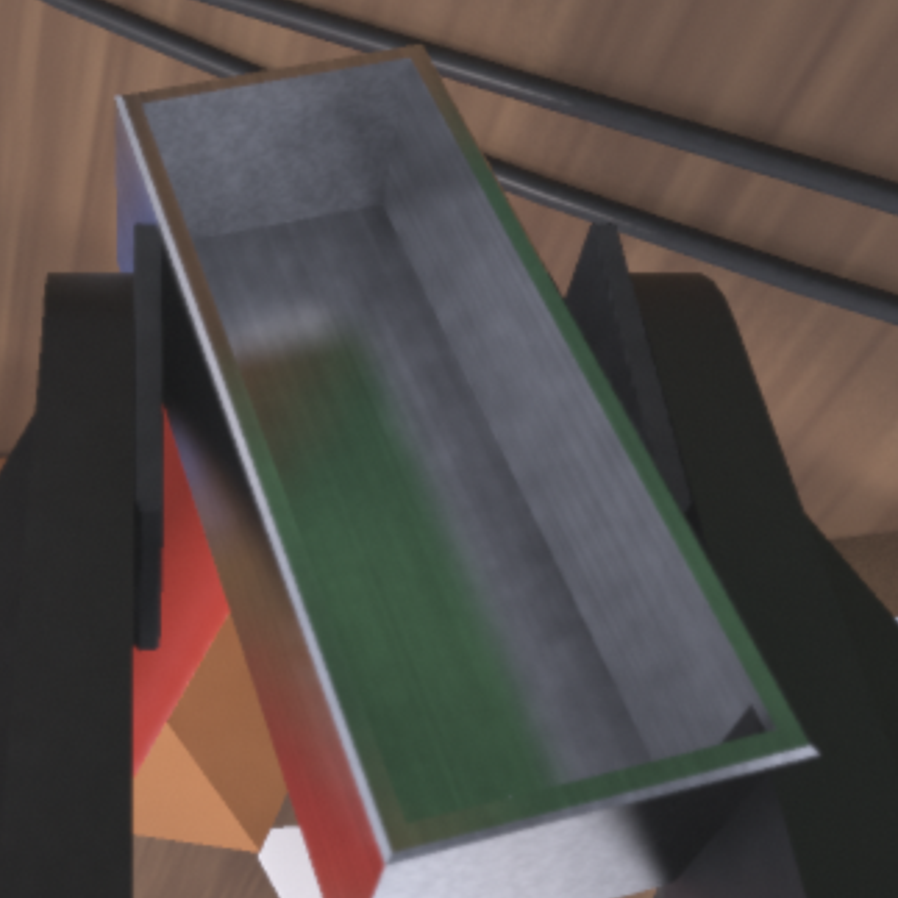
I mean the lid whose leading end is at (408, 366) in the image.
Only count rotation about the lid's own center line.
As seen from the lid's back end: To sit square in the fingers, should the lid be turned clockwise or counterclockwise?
counterclockwise
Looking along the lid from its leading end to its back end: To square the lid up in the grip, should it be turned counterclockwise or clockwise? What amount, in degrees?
clockwise, 14 deg
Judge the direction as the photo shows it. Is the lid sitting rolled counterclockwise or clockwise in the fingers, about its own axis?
counterclockwise
